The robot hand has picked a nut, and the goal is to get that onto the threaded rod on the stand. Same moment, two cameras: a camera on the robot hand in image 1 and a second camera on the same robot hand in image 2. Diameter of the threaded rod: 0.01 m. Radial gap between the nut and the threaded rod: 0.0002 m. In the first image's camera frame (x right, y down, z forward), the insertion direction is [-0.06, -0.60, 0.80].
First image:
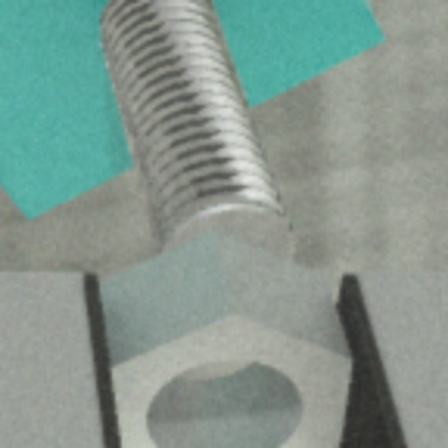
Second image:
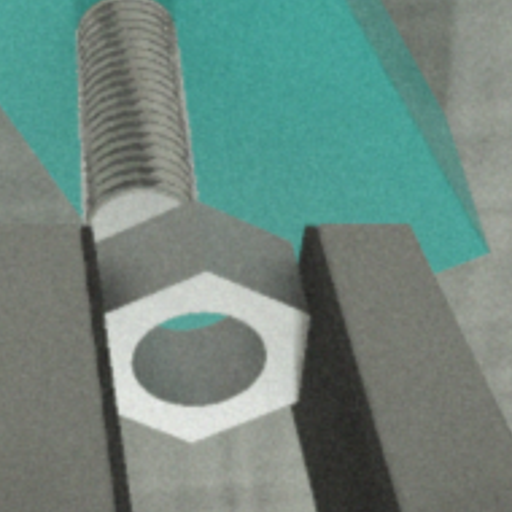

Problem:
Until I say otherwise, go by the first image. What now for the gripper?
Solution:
Tilt the nut's back end 2° right, pivoting on its leading end. Shift the nut 3.1 mm right. Then guide it straight on.
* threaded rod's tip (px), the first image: (229, 256)
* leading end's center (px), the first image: (204, 327)
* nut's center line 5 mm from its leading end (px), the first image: (215, 378)
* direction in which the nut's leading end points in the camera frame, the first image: [-0.02, -0.59, 0.80]
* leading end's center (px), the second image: (185, 283)
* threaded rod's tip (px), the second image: (142, 234)
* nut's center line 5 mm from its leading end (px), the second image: (193, 328)
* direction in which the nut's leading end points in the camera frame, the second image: [0.02, -0.59, 0.81]
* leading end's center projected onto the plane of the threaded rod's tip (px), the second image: (180, 230)
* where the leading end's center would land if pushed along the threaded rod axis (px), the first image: (186, 263)

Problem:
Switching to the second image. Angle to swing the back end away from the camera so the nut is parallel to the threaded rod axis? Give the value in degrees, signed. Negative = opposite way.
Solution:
-1

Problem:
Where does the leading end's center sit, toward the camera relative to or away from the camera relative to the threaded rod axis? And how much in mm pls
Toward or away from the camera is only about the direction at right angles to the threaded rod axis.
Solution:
0.1 mm toward
